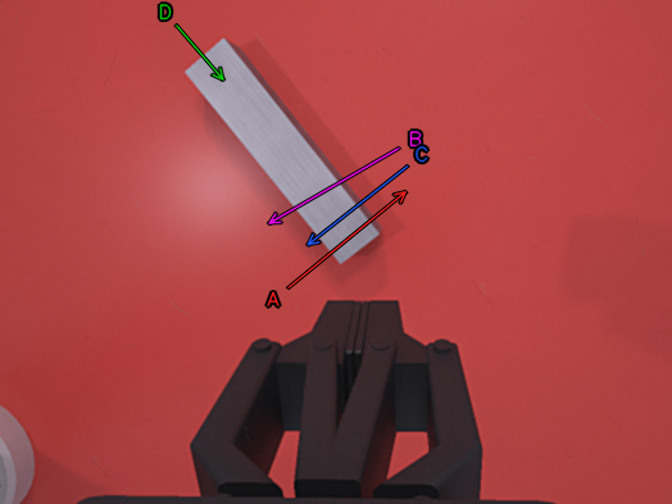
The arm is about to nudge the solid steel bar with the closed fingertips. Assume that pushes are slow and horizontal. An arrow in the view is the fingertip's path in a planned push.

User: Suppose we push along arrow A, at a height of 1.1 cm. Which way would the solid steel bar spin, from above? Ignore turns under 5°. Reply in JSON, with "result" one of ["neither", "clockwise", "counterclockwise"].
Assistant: {"result": "counterclockwise"}

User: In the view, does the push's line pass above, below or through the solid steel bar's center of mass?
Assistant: Below it

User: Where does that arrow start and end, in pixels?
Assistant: From [288, 287] to [405, 192]
